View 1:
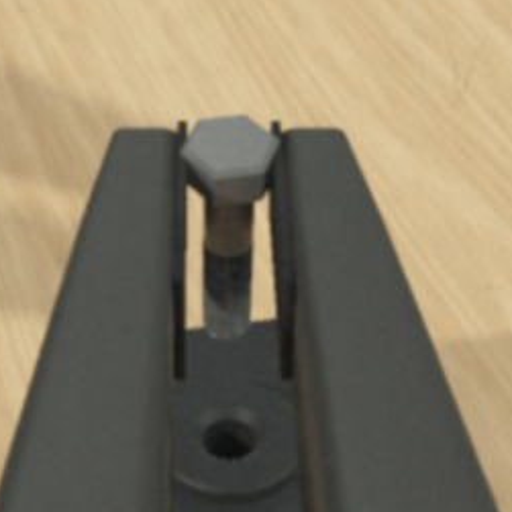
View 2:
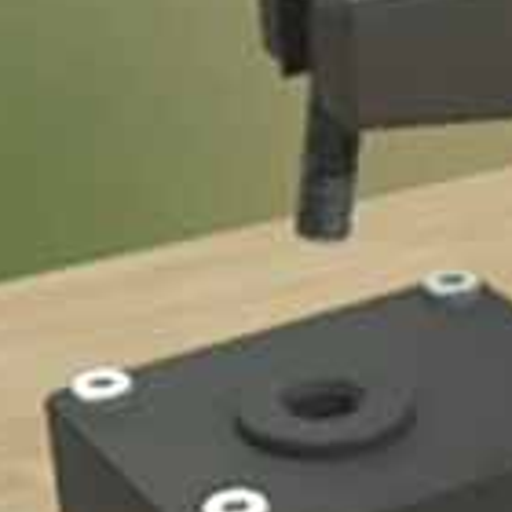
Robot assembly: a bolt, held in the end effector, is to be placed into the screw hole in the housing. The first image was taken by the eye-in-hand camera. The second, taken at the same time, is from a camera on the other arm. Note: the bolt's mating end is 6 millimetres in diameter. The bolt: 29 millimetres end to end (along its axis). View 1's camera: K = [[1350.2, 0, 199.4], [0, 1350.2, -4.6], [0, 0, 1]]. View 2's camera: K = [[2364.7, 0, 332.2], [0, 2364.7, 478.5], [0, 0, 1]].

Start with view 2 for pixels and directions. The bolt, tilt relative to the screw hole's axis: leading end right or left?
left
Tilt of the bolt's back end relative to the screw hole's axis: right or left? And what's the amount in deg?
right, 9 deg
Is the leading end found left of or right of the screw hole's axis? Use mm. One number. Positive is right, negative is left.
+0.9
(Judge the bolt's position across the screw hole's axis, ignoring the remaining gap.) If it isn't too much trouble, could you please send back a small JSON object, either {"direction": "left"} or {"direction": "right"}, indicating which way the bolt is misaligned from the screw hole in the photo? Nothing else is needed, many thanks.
{"direction": "right"}
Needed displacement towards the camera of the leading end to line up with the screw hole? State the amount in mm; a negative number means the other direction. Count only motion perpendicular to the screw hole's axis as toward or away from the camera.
-0.3
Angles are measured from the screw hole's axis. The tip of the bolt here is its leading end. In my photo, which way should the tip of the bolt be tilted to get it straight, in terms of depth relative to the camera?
Away from the camera
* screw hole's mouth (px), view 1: (229, 432)
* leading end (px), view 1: (226, 321)
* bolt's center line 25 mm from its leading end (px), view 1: (229, 170)
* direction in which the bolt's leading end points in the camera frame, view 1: [0.00, 0.80, 0.60]
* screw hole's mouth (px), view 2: (323, 398)
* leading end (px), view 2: (321, 233)
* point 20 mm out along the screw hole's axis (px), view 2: (311, 221)
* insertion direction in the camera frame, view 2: [0.06, 0.87, 0.49]
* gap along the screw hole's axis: 18.8 mm
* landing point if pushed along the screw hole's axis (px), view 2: (332, 399)
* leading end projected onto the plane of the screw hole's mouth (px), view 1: (225, 437)
